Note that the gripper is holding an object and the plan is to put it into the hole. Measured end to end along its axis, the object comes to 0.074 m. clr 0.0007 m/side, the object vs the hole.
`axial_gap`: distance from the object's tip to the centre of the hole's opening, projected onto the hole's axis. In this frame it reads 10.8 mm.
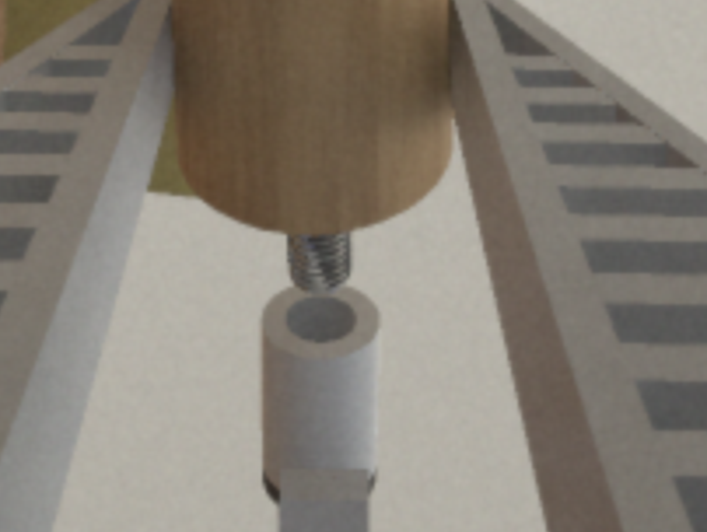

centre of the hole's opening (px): (320, 318)
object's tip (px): (320, 271)
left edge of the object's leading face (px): (289, 272)
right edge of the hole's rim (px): (356, 318)
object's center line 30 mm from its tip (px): (312, 70)
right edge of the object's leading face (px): (351, 271)
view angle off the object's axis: 45°
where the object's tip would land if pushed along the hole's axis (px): (319, 346)
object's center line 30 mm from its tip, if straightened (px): (323, 48)
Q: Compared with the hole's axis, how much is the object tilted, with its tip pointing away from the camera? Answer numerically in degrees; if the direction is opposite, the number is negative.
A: +9
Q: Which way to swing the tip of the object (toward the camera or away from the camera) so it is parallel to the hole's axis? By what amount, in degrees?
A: toward, 9°
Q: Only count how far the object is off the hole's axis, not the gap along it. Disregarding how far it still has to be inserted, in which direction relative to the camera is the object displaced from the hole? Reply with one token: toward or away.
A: toward
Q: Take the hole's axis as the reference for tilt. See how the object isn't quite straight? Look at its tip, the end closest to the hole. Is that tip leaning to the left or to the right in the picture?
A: Right
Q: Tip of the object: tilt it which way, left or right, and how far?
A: 2° to the left
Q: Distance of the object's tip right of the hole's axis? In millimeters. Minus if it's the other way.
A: -0.1
